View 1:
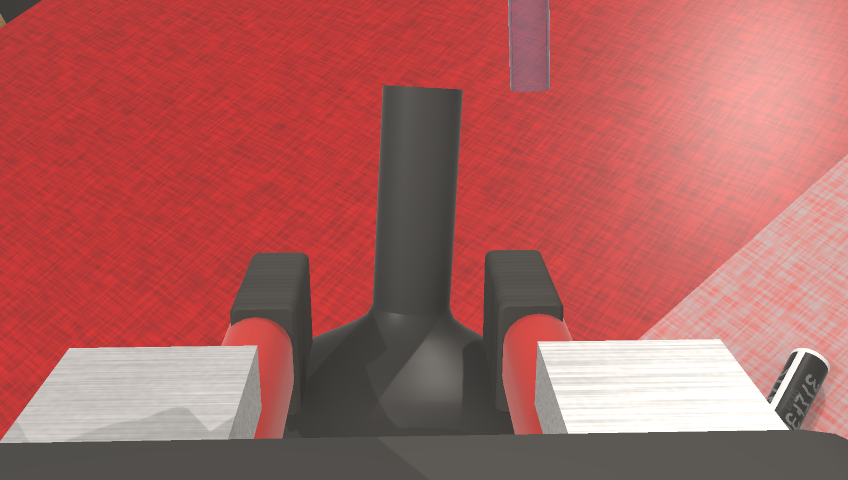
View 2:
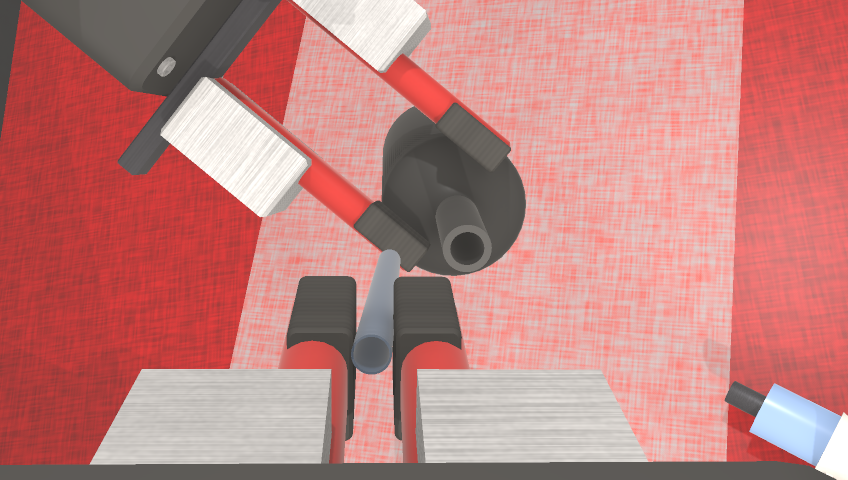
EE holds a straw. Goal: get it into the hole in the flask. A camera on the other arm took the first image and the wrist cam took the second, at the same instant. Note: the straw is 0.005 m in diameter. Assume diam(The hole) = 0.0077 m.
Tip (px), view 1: (530, 88)
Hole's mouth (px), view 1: (423, 87)
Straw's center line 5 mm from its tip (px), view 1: (529, 48)
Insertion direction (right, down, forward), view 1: [-0.06, 0.99, 0.16]
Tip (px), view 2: (389, 260)
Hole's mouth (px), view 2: (467, 248)
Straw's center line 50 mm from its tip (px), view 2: (382, 295)
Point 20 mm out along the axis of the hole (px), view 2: (475, 275)
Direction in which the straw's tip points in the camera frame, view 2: [-0.01, -0.09, 1.00]
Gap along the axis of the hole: 1 mm
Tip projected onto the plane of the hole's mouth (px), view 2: (389, 259)
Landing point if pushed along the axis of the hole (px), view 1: (529, 93)

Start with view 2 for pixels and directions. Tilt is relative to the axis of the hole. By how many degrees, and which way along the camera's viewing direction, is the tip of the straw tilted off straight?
10° away from the camera

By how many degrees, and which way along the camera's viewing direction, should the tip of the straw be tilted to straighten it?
10° toward the camera

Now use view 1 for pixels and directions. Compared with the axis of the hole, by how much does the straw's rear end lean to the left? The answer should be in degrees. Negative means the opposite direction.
+6

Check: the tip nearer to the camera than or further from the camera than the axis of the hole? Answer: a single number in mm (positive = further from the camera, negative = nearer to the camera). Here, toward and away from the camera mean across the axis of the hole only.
-11
